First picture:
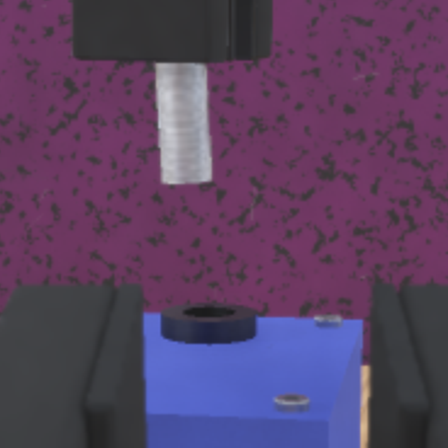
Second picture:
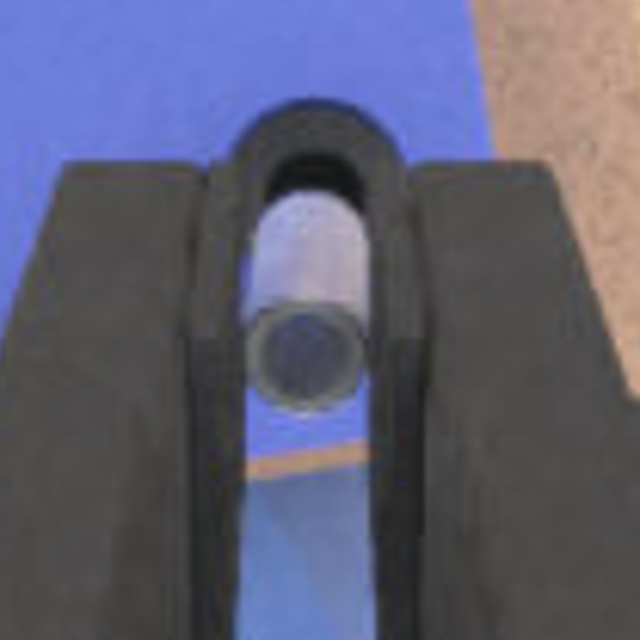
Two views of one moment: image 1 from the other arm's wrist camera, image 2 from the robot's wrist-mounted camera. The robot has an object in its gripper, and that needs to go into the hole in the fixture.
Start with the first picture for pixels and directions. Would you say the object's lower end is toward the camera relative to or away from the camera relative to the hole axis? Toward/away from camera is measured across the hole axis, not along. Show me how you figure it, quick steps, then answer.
The first picture: tip at (187, 180), hole at (208, 312)
The second picture: tip at (310, 245), hole at (315, 199)
Let g be the gap along the axis, d the offset away from the first picture's camera, and s the offset to the right in the first picture
s ≈ -3.5 mm
In the first picture it looks 21.6 mm out along the axis: 0.98 g + 0.2 d = 21.6
In the second picture it looks -0.4 mm across the axis (right is positive): 0.94 d + 0.34 s = -0.4
Solving: g = 21.9 mm, d = 0.8 mm
=> away
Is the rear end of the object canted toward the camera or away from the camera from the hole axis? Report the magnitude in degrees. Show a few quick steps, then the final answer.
If it were straight, the object would be seen about 84° from end-on
It's seen about 84° from end-on
Its rear end leans 84 - 84 = 0°
=> 0 deg
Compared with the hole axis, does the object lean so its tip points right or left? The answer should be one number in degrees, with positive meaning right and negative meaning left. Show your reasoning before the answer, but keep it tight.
Tip at (187, 180)
10 mm back along its center line: (183, 119)
If it were straight, that would be at (187, 119)
The difference has a component of 3.3 px left
At about 6.18 px/mm, that's 3.3 / 6.18 = 0.5 mm
Its rear end leans asin(0.5 / 10) = 3° that way, so its tip points right
=> +3
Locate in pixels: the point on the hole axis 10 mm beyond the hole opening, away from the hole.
(208, 252)
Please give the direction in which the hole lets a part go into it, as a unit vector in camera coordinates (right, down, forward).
[-0.01, 0.98, 0.22]
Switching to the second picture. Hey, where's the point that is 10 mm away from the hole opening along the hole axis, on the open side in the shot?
(315, 237)
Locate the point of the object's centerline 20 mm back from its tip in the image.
(306, 332)
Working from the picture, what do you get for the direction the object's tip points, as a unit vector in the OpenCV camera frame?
[0.01, -0.28, 0.96]
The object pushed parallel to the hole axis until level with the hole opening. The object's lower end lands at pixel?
(310, 159)
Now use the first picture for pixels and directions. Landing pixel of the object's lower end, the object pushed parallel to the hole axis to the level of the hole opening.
(188, 311)
